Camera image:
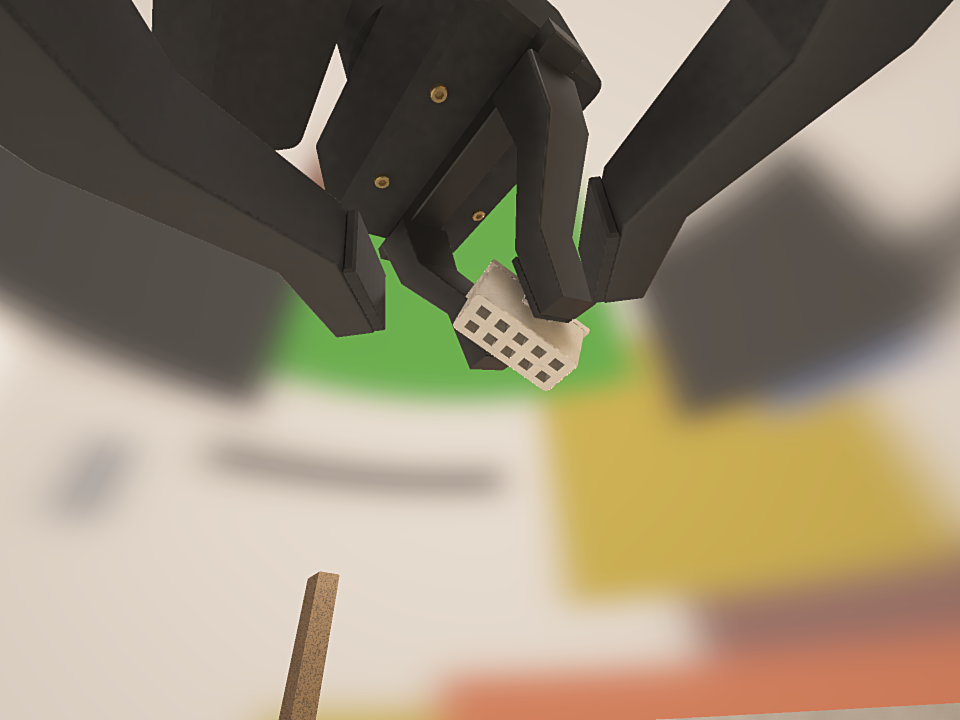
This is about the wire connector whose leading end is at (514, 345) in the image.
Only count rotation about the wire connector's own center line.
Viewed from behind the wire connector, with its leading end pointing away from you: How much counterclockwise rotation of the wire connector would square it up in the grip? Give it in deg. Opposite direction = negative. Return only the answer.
7

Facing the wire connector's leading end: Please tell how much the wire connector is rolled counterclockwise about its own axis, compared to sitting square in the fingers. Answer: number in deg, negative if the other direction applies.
7

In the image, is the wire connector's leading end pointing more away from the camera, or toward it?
Toward
